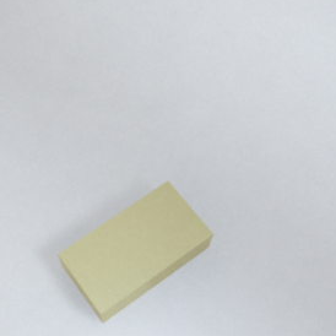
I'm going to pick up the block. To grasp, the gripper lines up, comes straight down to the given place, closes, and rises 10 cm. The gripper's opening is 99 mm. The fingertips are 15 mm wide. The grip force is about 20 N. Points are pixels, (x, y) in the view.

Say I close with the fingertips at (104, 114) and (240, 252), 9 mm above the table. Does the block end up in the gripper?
No
